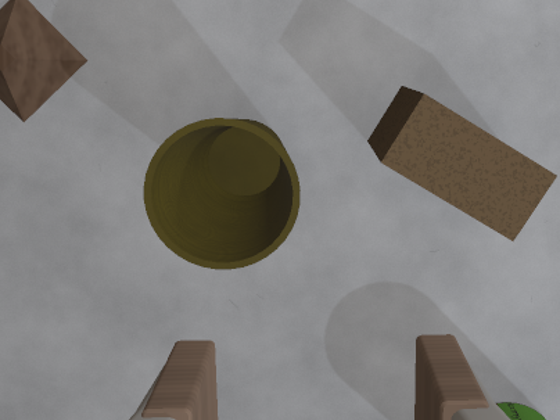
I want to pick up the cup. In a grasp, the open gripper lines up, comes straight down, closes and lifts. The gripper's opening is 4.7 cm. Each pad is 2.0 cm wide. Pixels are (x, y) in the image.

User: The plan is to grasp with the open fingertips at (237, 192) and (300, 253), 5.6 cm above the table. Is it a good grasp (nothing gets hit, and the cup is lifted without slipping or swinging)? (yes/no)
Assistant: yes
